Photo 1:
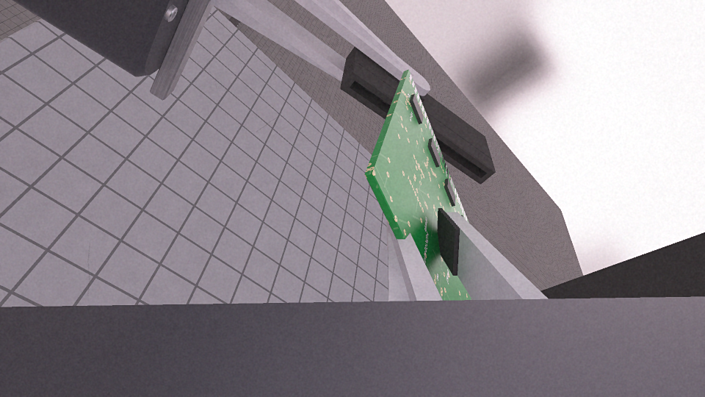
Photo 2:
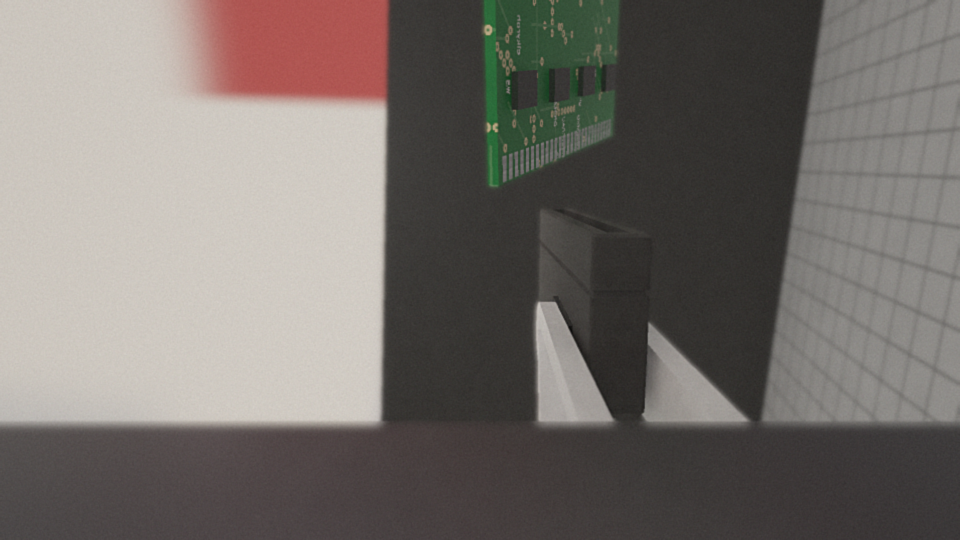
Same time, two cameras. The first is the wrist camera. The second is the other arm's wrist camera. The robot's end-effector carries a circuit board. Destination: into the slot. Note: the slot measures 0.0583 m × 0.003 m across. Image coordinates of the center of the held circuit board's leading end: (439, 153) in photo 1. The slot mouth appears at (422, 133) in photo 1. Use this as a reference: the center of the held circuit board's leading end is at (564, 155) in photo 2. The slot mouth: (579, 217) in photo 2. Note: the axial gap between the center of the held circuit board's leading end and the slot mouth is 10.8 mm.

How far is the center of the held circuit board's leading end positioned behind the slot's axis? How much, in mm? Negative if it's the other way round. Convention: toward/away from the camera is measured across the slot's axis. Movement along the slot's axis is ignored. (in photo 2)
3.8
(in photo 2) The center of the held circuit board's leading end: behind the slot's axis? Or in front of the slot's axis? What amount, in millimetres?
behind, 3.8 mm
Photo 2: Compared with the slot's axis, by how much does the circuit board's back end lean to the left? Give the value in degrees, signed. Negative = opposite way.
-0.1
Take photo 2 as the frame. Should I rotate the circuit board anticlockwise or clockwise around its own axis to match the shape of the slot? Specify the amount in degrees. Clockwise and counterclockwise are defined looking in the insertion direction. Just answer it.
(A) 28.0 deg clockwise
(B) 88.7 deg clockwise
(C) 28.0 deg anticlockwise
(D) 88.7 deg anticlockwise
C
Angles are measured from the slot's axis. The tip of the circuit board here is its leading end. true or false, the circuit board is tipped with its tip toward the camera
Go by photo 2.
false
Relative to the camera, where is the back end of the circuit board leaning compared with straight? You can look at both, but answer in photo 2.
Toward the camera
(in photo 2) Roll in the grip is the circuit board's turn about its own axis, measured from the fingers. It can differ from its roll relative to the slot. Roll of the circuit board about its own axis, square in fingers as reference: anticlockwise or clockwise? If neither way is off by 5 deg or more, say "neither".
anticlockwise
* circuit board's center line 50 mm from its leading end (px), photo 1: (429, 254)
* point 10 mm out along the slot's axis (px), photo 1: (424, 150)
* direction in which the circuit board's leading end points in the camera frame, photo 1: [0.21, -0.54, 0.82]
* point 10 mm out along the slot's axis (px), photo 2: (581, 159)
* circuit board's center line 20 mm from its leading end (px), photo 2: (566, 36)
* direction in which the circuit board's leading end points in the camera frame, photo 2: [0.03, 0.94, 0.34]
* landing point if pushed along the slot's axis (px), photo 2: (563, 215)
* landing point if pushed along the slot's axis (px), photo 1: (436, 135)
